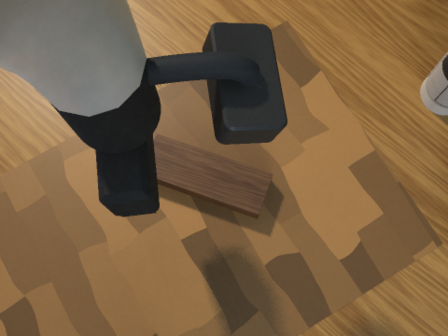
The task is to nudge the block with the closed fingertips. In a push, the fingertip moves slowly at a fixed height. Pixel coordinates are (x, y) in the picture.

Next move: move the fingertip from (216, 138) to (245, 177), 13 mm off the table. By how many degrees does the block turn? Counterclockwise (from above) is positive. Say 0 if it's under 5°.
-17

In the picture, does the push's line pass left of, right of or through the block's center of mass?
Right of it

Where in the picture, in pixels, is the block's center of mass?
(207, 176)
